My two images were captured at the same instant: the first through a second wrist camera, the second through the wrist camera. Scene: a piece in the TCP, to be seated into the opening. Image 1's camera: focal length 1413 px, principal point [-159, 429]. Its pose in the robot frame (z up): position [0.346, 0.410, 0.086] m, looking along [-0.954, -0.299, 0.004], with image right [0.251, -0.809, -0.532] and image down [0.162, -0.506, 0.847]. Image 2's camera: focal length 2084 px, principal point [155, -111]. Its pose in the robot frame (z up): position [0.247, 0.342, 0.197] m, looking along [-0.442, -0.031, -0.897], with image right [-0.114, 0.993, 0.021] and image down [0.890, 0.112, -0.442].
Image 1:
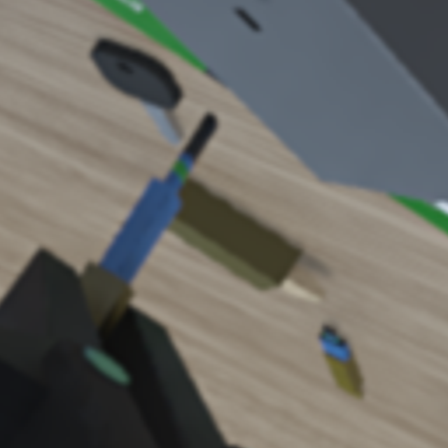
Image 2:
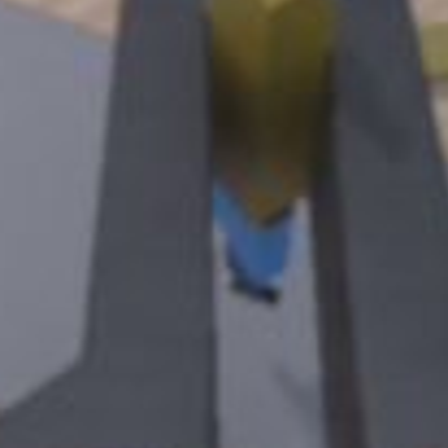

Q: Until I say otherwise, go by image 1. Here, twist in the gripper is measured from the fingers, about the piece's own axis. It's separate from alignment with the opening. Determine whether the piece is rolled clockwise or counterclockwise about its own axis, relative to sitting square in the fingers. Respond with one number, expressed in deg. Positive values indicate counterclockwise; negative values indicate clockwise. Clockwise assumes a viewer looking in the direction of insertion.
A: 31
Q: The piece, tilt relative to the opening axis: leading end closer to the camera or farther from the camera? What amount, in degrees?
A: closer, 5 degrees
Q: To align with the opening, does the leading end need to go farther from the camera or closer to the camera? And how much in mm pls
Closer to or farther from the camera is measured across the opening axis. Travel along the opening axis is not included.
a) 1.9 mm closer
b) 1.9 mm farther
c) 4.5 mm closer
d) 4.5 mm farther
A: b
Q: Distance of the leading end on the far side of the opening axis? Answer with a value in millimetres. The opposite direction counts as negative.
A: -1.9
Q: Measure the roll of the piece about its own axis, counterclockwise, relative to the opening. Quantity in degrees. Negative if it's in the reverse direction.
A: -39
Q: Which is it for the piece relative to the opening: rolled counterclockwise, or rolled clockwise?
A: clockwise
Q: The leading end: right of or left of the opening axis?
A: right
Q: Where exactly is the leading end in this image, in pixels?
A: [213, 118]
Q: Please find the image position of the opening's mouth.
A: [248, 19]
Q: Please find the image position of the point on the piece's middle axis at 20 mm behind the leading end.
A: [116, 271]
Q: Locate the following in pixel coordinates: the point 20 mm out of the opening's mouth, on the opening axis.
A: [153, 169]
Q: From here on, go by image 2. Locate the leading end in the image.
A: [241, 279]
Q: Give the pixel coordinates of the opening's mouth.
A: [255, 290]
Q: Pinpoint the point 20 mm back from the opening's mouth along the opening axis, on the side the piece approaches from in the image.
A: [272, 218]
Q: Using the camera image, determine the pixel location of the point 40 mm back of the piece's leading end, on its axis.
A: [264, 52]
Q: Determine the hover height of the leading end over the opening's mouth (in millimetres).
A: 12.2 mm
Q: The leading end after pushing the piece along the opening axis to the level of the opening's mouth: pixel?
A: [233, 319]
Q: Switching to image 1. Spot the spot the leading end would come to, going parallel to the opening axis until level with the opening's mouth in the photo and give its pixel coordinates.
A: [271, 25]
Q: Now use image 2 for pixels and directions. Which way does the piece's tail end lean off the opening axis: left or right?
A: left
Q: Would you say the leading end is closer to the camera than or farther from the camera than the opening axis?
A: closer
